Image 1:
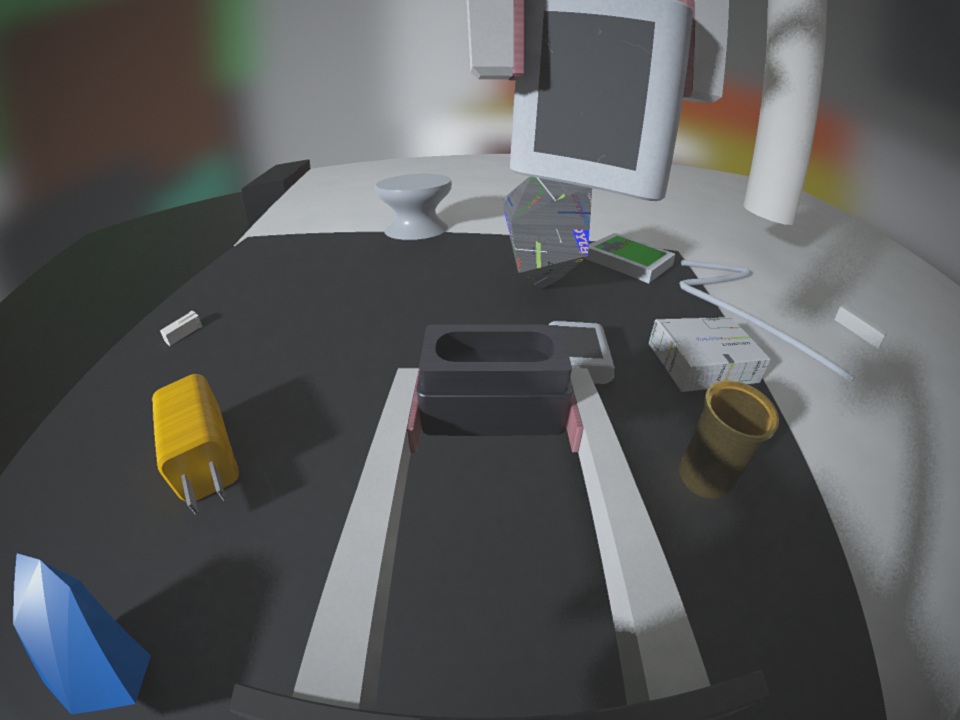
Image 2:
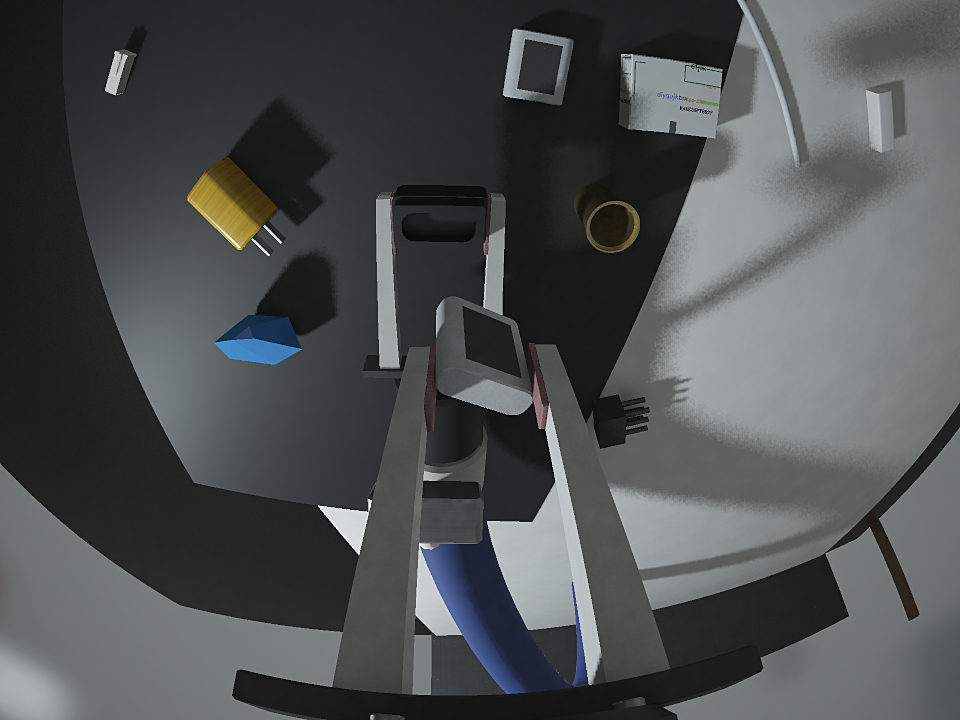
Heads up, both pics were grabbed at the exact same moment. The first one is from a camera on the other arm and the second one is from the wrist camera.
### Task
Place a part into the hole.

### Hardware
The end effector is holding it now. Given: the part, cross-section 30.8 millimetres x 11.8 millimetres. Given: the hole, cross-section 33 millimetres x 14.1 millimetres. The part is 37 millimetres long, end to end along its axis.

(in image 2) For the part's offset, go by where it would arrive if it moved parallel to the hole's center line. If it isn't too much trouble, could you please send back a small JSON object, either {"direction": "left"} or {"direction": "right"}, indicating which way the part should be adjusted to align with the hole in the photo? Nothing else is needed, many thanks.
{"direction": "left"}

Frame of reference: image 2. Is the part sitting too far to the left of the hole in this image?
No

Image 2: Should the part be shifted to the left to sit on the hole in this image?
Yes

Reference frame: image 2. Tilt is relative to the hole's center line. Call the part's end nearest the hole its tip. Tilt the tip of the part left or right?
Right

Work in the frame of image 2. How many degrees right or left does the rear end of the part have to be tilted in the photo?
2° left.

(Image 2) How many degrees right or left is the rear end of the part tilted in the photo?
2° right.

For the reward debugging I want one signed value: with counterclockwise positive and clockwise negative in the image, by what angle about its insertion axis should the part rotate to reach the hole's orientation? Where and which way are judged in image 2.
26°

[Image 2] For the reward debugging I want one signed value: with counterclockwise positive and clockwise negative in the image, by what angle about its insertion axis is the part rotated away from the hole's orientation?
-26°

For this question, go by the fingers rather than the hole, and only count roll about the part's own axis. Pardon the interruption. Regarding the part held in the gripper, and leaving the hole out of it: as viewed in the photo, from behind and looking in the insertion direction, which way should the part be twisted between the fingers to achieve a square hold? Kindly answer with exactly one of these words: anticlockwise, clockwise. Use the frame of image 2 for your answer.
anticlockwise

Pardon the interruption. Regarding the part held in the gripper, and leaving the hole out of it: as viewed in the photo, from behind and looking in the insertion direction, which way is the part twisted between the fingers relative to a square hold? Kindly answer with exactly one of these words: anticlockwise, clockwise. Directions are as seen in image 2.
clockwise

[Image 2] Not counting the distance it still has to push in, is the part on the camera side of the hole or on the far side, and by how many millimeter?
On the far side, 13.2 mm.
